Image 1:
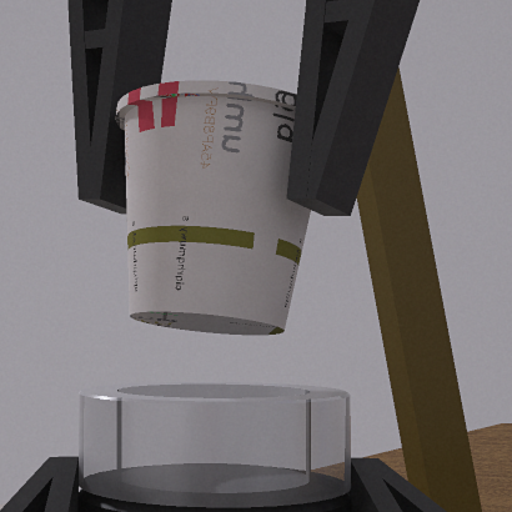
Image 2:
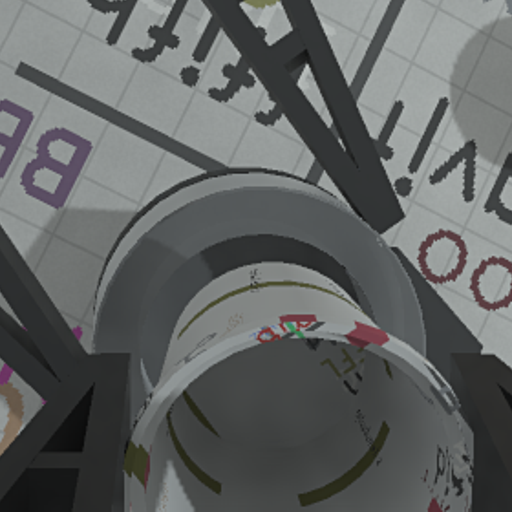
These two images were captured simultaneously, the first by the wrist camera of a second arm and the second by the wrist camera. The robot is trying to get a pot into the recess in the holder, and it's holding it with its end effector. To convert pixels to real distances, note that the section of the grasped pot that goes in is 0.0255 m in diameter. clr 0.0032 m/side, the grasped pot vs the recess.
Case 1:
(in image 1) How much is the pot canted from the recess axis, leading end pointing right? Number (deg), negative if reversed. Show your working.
Leading end at (206, 324)
30 mm back along its center line: (223, 148)
If it were straight, that would be at (206, 142)
The difference has a component of 17.0 px right
At about 5.98 px/mm, that's 17.0 / 5.98 = 2.8 mm
Its tail end leans asin(2.8 / 30) = 5° that way, so its leading end points left
So: -5
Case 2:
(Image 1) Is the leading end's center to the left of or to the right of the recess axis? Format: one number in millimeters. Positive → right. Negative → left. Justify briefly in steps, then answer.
Leading end at (206, 324), recess at (213, 390)
Gap along the axis ≈ 11.0 mm
Pushed straight in, it lands at (206, 391)
Its miss has a component of 6.4 px left
Scale that way ≈ 6.1 px/mm
Offset = 6.4 / 6.1 = 1.0 mm
So: -1.0
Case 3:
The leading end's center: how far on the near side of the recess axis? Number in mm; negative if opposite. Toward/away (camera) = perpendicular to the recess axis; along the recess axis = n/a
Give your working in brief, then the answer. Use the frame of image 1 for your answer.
Image 1: leading end at (206, 324), recess at (213, 390)
Image 2: leading end at (270, 359), recess at (260, 353)
Let g be the gap along the axis, d the offset away from image 1's camera, and s the offset to the right in image 1
s ≈ -1.1 mm
In image 1 it looks 10.8 mm out along the axis: 1.0 g + 0.07 d = 10.8
In image 2 it looks 1.1 mm out along the axis: 0.25 g + 0.96 d + 0.14 s = 1.1
Solving: g = 10.9 mm, d = -1.5 mm
So: 1.5
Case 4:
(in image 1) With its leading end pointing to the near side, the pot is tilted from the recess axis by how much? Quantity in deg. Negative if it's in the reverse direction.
7
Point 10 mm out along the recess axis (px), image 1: (213, 329)
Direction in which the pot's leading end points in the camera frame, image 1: [-0.11, 0.98, -0.18]
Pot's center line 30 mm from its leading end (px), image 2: (296, 469)
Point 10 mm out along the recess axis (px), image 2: (268, 372)
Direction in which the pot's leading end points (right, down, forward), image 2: [-0.06, -0.20, 0.98]
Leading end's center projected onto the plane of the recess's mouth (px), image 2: (261, 339)
